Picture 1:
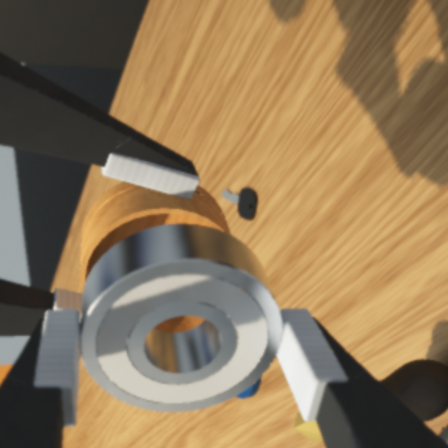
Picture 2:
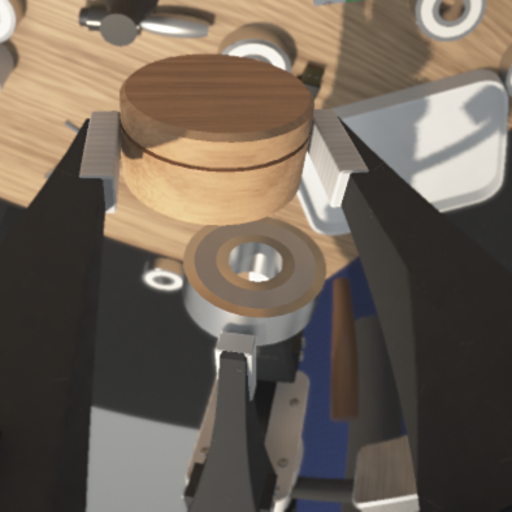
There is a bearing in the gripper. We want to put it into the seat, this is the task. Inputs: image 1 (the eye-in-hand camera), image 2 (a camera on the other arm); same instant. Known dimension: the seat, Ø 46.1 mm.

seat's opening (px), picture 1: (161, 279)
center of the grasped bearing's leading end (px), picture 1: (176, 305)
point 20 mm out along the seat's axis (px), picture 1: (167, 322)
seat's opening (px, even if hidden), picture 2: (212, 166)
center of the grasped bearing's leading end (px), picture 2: (255, 260)
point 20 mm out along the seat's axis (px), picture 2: (208, 221)
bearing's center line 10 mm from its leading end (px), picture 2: (251, 282)
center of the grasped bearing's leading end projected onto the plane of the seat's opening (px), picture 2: (270, 175)
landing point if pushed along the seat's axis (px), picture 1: (164, 234)

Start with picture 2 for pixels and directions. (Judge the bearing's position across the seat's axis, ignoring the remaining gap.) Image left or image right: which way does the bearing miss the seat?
Image right

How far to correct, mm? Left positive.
16 mm

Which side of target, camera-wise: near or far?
Near.

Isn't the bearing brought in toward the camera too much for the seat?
Yes

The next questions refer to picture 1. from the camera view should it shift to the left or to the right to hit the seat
to the left

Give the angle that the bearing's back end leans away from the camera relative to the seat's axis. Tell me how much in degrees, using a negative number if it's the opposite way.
0

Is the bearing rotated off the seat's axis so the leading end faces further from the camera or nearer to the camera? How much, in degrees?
0 deg
